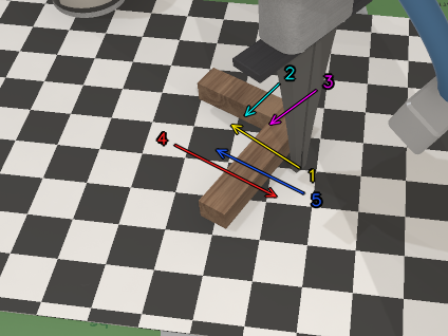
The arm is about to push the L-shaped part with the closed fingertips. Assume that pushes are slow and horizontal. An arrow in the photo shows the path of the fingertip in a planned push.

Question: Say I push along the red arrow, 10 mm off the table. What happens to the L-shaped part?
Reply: It slides, and turns counterclockwise by about 30° (seen from above).
